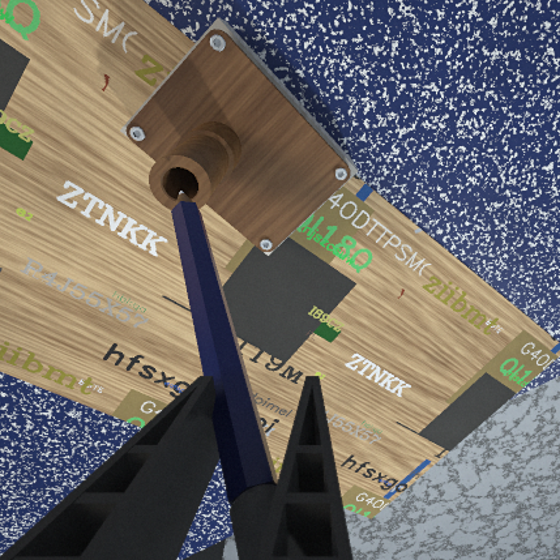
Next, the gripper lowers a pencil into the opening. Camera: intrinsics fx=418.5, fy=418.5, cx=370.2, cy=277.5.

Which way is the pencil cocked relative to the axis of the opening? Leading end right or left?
Left

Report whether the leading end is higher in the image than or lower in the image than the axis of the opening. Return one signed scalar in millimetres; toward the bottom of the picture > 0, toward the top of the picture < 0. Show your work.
Leading end at [181, 191], opening at [180, 184]
Gap along the axis ≈ 7.7 mm
Pushed straight in, it lands at [186, 185]
Its miss has a component of 1.1 px toward the bottom of the picture
Scale that way ≈ 2.86 px/mm
Offset = 1.1 / 2.86 = 0.4 mm
So: 0.4

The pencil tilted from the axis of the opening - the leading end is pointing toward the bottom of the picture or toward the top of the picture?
Up
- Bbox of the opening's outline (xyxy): [161, 167, 198, 201]
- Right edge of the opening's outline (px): [198, 184]
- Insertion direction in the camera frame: [-0.15, -0.46, 0.88]
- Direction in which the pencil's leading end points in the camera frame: [-0.42, -0.62, 0.66]
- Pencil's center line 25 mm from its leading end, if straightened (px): [159, 216]
